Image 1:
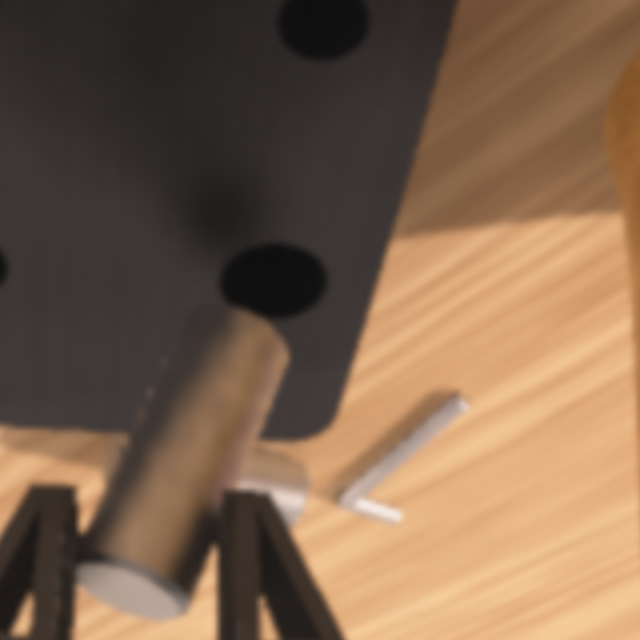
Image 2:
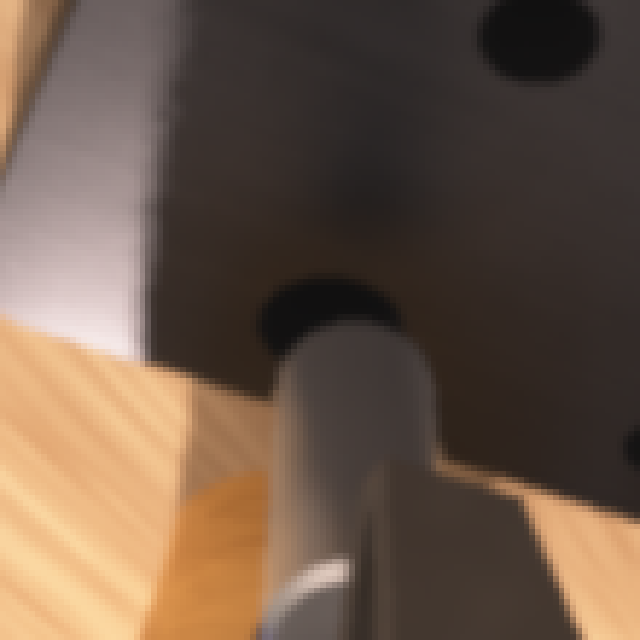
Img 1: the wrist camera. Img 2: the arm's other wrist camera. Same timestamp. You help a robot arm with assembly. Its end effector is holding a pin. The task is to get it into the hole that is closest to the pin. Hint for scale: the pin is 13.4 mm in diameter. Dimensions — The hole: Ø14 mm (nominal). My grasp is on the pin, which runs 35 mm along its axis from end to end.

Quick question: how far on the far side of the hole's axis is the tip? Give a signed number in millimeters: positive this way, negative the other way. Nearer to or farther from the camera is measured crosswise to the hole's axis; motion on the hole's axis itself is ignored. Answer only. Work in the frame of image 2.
-4.5

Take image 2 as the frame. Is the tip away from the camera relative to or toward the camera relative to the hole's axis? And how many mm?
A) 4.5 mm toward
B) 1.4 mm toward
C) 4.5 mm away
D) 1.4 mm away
A

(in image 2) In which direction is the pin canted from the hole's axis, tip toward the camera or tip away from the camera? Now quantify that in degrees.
away, 20 deg

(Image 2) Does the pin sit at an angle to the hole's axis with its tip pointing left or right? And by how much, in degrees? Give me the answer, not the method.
left, 2 deg
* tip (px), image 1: (236, 338)
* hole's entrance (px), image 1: (273, 283)
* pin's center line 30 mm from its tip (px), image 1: (145, 549)
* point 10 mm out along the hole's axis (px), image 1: (277, 340)
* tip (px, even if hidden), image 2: (355, 385)
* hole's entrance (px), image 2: (330, 327)
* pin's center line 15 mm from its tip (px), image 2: (356, 480)
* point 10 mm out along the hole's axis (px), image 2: (325, 410)
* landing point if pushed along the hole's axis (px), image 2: (359, 296)
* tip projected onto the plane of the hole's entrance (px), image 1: (233, 277)

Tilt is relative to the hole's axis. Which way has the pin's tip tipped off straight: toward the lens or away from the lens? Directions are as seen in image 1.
Toward the lens, by 3°.
